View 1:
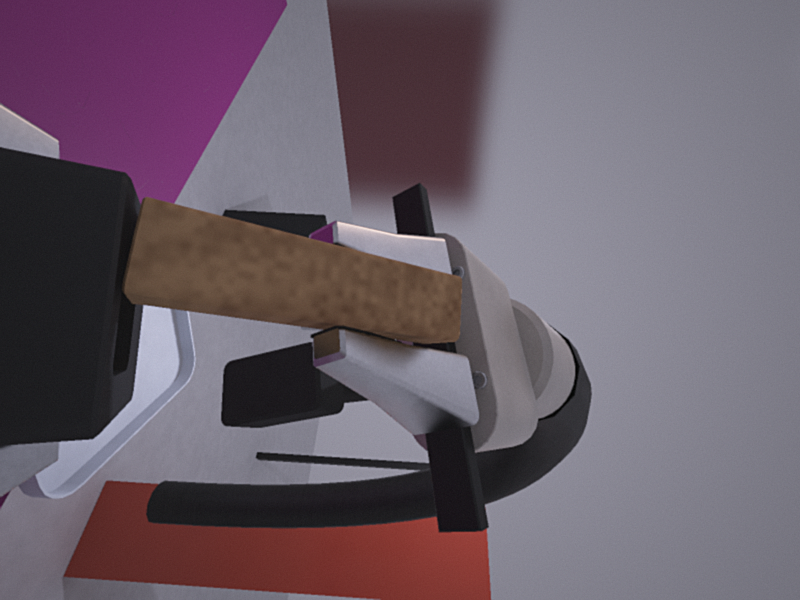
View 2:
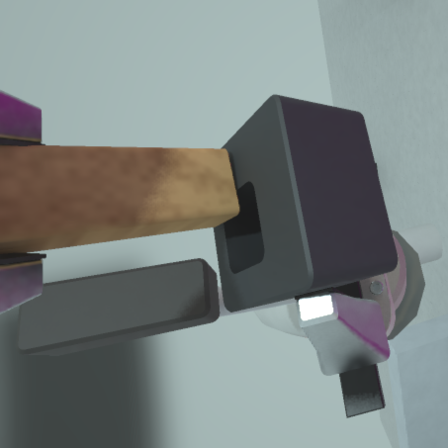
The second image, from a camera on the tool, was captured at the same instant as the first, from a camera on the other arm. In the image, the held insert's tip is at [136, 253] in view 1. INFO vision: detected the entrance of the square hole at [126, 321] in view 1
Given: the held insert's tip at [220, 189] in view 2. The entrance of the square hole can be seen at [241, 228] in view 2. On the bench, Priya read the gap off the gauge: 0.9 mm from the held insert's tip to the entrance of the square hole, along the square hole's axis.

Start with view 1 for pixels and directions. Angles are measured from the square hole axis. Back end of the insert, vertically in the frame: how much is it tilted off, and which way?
5°, down
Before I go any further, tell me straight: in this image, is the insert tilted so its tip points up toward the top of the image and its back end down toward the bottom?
Yes
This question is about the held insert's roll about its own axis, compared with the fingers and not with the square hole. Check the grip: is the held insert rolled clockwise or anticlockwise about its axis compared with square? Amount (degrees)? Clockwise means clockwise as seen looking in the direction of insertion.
anticlockwise, 15 deg
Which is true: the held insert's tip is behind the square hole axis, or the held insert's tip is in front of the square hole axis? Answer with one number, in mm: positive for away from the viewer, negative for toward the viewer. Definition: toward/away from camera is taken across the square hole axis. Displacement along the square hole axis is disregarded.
-5
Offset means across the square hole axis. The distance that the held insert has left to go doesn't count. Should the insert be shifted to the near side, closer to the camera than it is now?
No
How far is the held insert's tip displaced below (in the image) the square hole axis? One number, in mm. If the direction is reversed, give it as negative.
-12
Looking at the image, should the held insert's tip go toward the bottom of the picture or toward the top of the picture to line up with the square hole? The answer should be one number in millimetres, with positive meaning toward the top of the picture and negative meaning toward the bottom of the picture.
-12
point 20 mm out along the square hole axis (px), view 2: [134, 236]
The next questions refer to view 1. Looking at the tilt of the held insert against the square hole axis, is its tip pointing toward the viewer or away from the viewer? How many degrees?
toward, 1 deg
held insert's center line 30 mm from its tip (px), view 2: [51, 199]
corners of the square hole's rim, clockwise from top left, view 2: [220, 203], [252, 177], [266, 259], [231, 275]
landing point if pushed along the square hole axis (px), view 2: [224, 189]
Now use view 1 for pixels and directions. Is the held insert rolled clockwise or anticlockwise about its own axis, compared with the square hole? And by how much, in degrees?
clockwise, 3 deg
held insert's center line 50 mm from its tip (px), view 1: [394, 302]
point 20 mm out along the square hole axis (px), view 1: [247, 327]
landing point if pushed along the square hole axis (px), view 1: [129, 252]
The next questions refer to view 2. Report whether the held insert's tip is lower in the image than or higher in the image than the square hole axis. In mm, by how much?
higher, 9 mm
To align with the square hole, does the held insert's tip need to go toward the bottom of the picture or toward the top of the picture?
down
